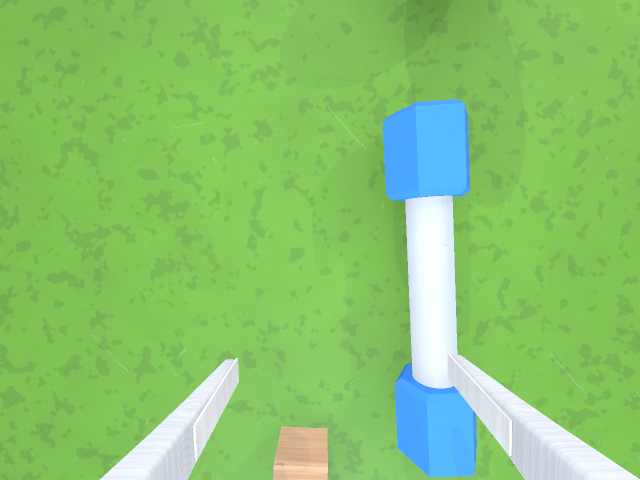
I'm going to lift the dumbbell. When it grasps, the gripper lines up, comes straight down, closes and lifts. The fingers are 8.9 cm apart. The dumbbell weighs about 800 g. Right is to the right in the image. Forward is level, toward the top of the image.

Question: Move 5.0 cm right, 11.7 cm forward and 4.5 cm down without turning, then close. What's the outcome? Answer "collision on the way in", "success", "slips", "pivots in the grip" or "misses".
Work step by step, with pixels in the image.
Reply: Open fingertips: (348, 123) and (510, 118)
Their height above the table: 1.4 cm
Way in: clear.
The fingers overlap it by 2.5 cm from their tips.
Width at the pads: 4.5 cm
Once gripped, the pads press on it head-on.
Weight: about 800 g
Center of mass: (431, 288), 9.3 cm horizontally from the middle of where it's gripped
That's more twist than the pads can resist.
Answer: pivots in the grip

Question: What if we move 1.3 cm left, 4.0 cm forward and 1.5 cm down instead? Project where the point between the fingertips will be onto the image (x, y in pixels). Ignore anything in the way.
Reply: (312, 268)

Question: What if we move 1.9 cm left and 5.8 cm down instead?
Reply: (305, 320)
